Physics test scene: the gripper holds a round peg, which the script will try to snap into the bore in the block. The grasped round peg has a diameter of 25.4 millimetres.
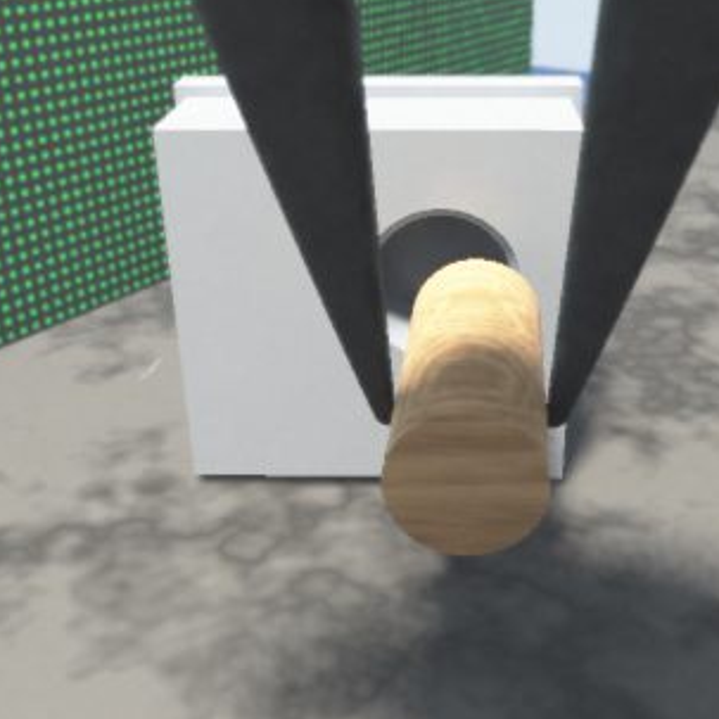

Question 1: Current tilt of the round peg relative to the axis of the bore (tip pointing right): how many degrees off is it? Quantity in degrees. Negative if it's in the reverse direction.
2
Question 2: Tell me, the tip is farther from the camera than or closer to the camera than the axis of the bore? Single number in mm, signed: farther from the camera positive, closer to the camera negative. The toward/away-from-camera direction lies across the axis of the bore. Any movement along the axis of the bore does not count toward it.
2.4
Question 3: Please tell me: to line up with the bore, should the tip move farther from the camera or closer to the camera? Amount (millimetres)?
closer, 2.4 mm
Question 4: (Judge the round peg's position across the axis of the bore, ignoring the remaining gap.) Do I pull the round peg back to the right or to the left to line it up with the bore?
left
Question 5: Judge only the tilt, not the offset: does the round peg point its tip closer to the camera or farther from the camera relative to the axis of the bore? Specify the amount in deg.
closer, 1°
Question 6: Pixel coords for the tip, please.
x=476, y=319
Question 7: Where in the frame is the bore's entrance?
x=441, y=286
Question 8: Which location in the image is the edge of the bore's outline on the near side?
x=440, y=218
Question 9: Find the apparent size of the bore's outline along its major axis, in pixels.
142 px
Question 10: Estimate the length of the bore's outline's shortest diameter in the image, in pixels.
131 px
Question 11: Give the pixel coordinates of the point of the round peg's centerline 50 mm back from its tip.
x=467, y=452
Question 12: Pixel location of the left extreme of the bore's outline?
x=370, y=286
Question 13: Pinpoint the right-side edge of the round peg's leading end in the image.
x=540, y=320
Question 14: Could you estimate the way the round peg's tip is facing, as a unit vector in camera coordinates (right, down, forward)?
[0.07, -0.47, 0.88]
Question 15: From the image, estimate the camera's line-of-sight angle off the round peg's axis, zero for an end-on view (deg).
25°
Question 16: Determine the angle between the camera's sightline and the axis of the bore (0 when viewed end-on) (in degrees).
22°
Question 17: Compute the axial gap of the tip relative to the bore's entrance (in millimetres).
11.6 mm
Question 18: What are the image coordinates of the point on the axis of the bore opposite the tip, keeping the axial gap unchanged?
x=440, y=308
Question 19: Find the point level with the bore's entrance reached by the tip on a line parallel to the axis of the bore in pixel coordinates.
x=475, y=297
